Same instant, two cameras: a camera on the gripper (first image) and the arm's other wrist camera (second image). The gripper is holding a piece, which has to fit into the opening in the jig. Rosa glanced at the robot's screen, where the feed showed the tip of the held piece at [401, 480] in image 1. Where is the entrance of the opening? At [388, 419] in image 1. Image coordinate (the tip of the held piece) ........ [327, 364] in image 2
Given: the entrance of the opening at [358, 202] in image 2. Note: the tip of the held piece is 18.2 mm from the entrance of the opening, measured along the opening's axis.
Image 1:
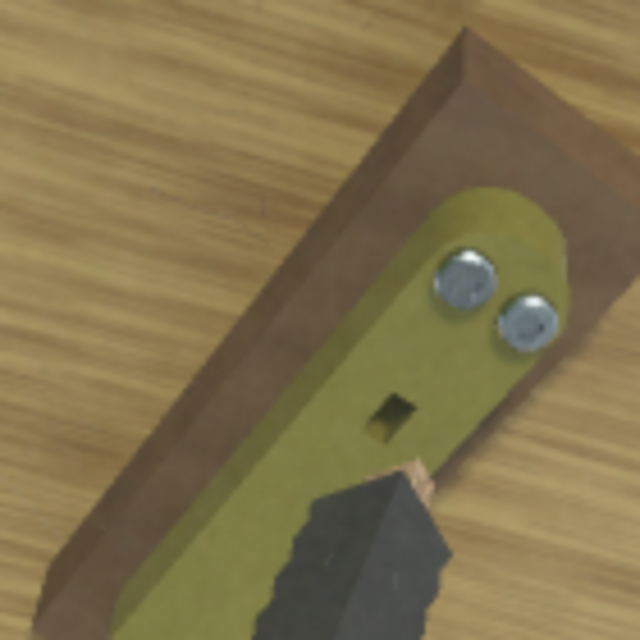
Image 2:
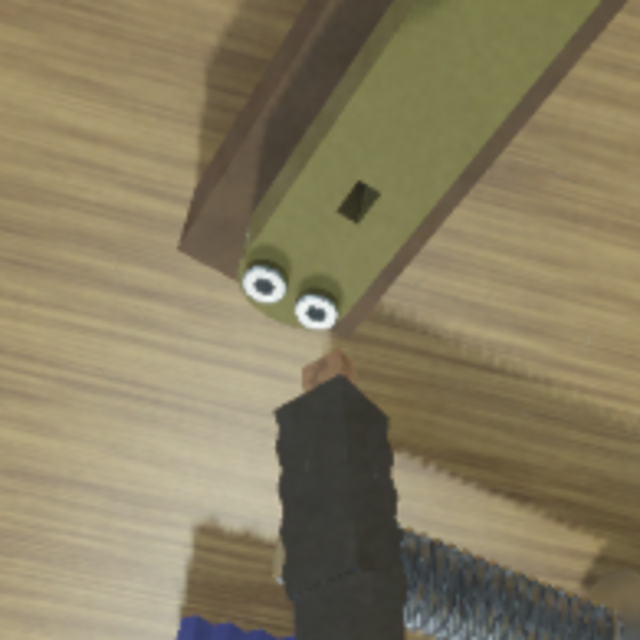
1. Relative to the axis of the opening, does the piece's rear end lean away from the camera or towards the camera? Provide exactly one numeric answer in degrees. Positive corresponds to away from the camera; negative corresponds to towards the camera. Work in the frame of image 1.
-1

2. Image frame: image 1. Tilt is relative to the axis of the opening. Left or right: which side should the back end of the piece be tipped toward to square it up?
Right

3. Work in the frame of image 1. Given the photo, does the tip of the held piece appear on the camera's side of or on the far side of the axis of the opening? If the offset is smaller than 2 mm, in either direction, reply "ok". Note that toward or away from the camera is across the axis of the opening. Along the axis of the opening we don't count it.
Camera's side

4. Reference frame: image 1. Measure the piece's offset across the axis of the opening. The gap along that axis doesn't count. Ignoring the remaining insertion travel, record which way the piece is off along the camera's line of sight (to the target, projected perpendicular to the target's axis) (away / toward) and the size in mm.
Toward, 6.1 mm

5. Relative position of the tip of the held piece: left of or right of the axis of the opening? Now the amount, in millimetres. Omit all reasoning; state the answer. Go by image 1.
Right, 1.4 mm

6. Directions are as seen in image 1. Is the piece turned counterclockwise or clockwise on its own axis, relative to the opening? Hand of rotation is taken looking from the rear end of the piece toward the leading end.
Clockwise

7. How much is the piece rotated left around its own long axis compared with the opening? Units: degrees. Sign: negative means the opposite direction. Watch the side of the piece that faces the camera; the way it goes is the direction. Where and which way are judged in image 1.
-25
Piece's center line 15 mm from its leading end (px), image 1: [357, 587]
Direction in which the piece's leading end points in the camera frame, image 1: [0.26, -0.65, 0.72]
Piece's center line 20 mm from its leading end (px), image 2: [340, 515]
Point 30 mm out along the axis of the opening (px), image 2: [320, 408]
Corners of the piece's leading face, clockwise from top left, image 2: [301, 367], [339, 346], [354, 361], [316, 381]
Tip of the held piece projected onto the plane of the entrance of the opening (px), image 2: [349, 247]
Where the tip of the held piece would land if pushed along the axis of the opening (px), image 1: [407, 361]
